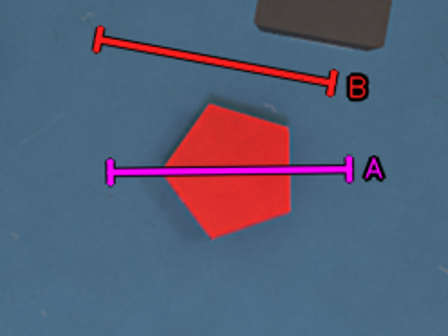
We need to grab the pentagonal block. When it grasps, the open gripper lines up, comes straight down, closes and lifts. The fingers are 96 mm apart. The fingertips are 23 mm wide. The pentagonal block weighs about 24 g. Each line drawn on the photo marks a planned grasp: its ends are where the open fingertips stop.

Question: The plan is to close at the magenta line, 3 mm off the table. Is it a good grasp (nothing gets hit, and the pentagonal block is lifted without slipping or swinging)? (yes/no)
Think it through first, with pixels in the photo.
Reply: Open fingertips: (110, 172) and (349, 169)
Way in: clear.
The fingers overlap it by 12 mm from their tips.
Width at the pads: 49 mm
Once gripped, the pads press on it head-on.
Weight: about 24 g
Center of mass: (231, 172), 2 mm horizontally from the middle of where it's gripped
The pads can hold that.
Answer: yes
